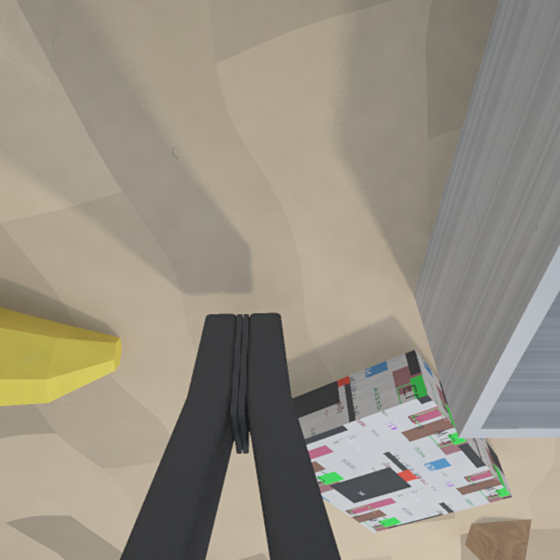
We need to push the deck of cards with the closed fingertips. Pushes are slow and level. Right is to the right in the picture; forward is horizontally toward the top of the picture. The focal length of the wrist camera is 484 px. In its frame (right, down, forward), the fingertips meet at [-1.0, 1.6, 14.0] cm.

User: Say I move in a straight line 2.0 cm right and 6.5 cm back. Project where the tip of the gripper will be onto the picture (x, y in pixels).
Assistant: [305, 447]

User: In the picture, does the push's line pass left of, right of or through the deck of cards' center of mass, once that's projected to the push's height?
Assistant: Left of it

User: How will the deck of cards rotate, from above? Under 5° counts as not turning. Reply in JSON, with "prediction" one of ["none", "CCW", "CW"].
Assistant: {"prediction": "CCW"}

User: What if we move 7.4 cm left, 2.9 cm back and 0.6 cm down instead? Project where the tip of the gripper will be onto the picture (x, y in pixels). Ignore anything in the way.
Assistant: [30, 381]

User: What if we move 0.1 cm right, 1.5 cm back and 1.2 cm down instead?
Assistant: [253, 337]

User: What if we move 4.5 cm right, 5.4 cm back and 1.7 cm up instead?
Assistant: [382, 477]
